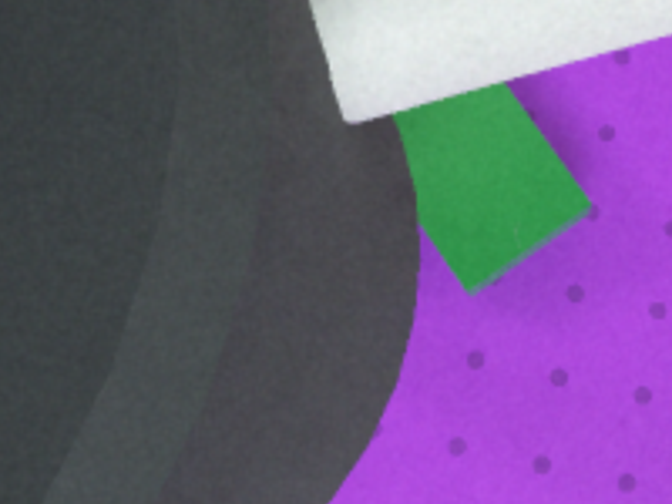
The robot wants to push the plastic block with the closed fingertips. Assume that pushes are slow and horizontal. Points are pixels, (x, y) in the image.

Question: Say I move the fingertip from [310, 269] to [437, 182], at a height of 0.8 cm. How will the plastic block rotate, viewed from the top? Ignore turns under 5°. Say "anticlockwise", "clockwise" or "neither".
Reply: neither
